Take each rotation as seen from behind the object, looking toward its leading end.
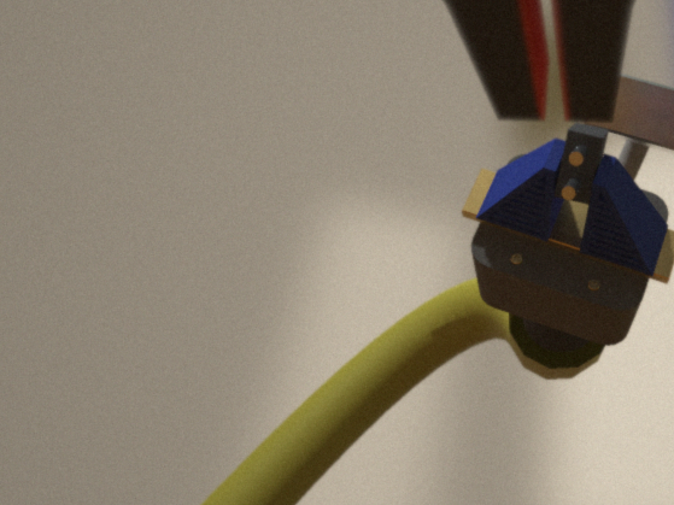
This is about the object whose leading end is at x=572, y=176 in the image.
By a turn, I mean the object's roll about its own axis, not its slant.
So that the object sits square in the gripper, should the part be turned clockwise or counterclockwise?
Counterclockwise

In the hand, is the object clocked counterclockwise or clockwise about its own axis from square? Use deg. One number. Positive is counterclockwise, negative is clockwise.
-4.1
